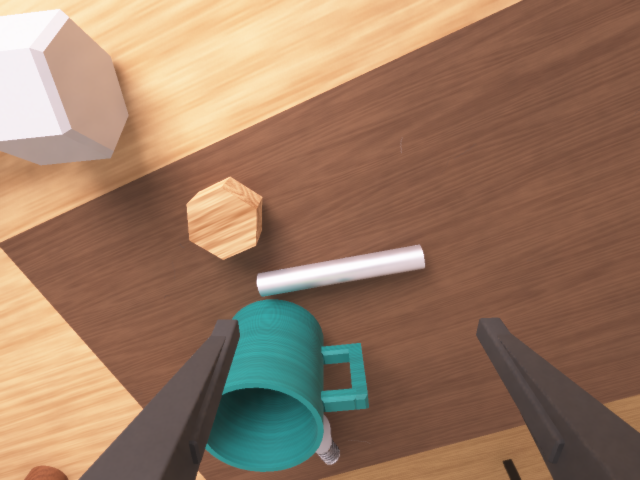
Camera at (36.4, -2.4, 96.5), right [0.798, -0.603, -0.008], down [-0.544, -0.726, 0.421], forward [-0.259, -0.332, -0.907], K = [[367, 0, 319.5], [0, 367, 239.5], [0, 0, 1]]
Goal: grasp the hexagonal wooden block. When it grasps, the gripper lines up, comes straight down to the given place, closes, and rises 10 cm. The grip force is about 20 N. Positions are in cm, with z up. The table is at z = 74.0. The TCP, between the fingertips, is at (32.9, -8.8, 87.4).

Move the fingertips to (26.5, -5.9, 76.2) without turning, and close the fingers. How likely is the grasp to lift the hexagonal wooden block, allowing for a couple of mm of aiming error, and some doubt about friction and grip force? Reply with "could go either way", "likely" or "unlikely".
could go either way
